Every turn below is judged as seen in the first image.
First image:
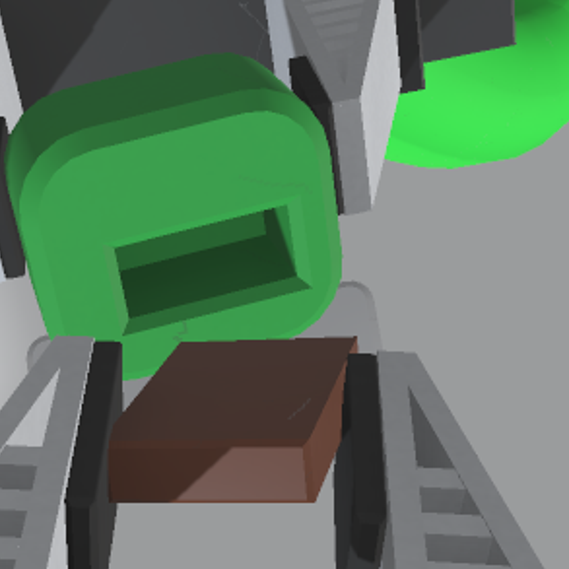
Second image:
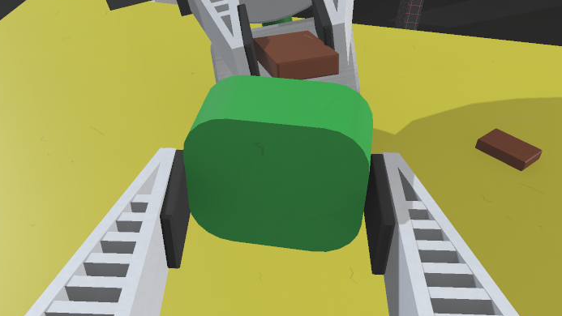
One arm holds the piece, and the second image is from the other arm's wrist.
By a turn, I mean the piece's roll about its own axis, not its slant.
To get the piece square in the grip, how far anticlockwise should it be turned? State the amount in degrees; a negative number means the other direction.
-9

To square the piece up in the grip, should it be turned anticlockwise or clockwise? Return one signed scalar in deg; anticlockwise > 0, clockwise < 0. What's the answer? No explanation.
-9
